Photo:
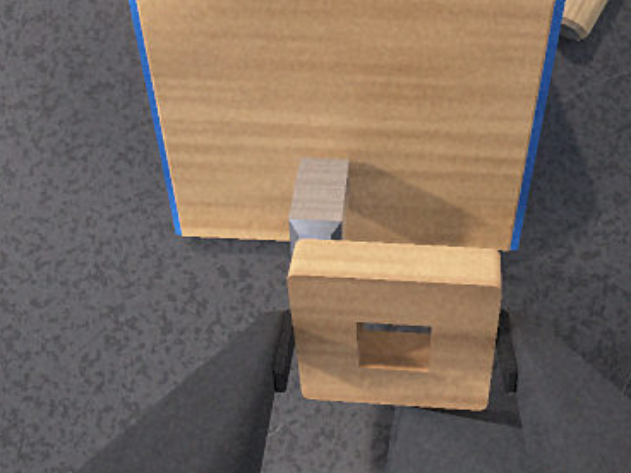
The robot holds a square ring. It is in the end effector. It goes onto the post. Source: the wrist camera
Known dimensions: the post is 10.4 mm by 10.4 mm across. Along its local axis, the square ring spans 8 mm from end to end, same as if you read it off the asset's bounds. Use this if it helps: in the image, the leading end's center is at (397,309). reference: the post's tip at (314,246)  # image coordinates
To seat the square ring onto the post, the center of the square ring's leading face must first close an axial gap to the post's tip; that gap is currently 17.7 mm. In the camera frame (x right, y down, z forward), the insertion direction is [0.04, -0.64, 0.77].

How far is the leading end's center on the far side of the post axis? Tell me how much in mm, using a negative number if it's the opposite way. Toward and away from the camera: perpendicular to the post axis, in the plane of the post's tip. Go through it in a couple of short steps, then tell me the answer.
Leading end at (397,309), post at (314,246)
Gap along the axis ≈ 17.7 mm
Pushed straight on, it lands at (399,239)
Its miss has a component of 14.6 px toward the camera
Scale that way ≈ 3.61 px/mm
Offset = 14.6 / 3.61 = 4.0 mm
Answer: -4.0
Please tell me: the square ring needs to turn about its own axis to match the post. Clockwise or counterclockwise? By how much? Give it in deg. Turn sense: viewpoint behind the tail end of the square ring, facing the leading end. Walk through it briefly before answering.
Across its leading end, its midline runs from (302,304) to (492,315)
Matched to the post, that would run from (302,302) to (492,317)
So it's rolled about 2° counterclockwise
Answer: Clockwise, 2°
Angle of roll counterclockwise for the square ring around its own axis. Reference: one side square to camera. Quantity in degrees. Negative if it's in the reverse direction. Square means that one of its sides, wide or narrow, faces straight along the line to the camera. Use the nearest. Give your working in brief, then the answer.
Across its leading end, its midline runs from (302,304) to (492,315)
Square to the camera, that would run from (302,300) to (492,319)
So it's rolled about 3° counterclockwise
Answer: 3
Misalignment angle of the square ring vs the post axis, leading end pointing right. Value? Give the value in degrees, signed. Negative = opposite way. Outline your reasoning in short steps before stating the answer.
Leading end at (397,309)
10 mm back along its center line: (392,356)
If it were straight, that would be at (395,356)
The difference has a component of 2.7 px left
At about 5.97 px/mm, that's 2.7 / 5.97 = 0.5 mm
Its tail end leans asin(0.5 / 10) = 3° that way, so its leading end points right
Answer: 3
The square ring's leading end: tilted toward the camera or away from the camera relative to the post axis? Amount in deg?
0°
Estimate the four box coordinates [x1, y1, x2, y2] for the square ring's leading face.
[294, 236, 501, 372]
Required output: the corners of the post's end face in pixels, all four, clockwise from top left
(297,233), (330,235), (331,258), (299,256)
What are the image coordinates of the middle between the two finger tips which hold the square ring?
(395,319)
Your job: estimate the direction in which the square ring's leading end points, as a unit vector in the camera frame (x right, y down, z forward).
[0.08, -0.64, 0.76]
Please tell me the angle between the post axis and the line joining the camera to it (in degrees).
46°
